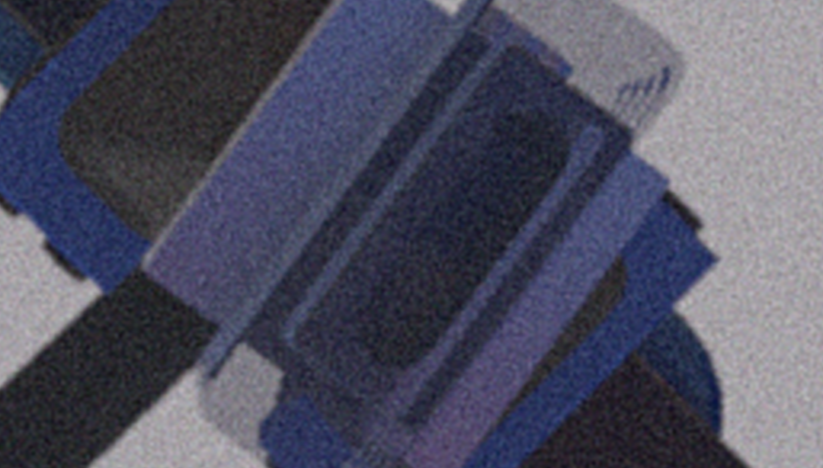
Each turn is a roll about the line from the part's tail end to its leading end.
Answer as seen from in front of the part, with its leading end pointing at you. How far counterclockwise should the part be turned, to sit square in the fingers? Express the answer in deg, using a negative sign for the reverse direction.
-8.2
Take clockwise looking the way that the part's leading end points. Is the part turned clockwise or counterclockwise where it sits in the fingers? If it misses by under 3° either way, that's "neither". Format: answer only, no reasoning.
clockwise
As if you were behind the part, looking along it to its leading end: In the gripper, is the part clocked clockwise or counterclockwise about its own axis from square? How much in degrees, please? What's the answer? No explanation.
clockwise, 8.2°
